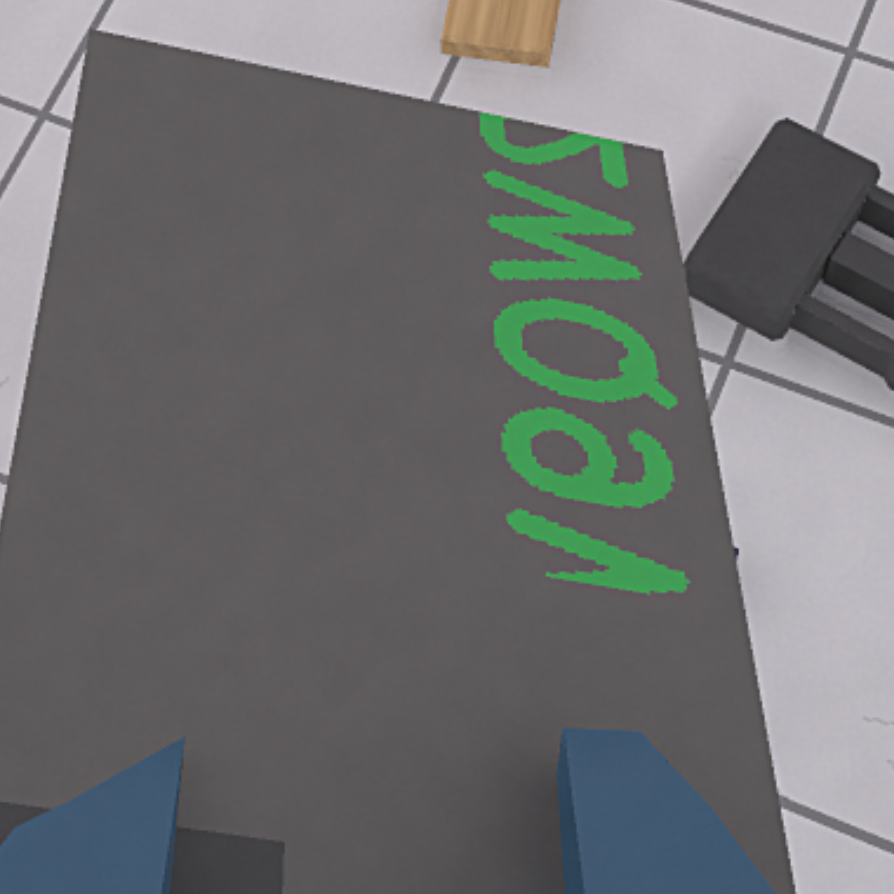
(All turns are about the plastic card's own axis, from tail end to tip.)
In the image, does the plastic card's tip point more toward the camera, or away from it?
Away
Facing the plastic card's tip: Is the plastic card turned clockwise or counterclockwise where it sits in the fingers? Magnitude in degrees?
Counterclockwise, 14.6 deg
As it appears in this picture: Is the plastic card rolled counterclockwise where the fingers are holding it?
No
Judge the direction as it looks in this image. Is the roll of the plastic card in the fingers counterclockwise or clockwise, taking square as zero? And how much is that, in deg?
Clockwise, 14.6 deg
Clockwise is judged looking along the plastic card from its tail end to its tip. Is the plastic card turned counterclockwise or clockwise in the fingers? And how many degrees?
Clockwise, 14.6 deg
